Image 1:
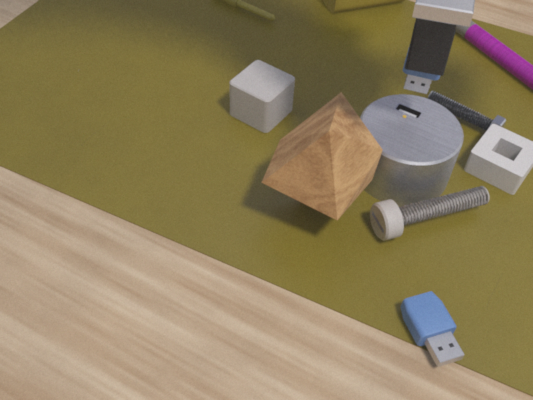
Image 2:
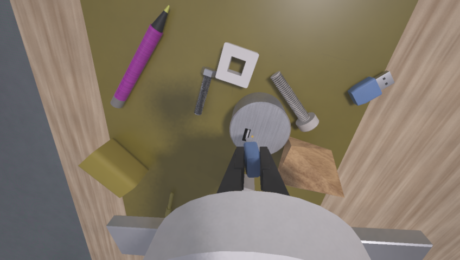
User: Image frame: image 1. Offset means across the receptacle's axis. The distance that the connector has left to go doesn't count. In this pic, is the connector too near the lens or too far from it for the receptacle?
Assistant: Too near

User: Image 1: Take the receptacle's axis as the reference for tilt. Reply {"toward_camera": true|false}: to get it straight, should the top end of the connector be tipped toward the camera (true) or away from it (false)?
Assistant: {"toward_camera": false}

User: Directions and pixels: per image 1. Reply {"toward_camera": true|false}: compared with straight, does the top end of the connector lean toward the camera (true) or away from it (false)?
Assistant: {"toward_camera": true}

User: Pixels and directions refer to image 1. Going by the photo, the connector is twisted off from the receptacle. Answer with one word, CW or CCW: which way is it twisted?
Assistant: CCW

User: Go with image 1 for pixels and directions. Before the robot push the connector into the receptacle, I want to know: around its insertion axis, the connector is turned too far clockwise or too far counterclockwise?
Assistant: Too far counterclockwise
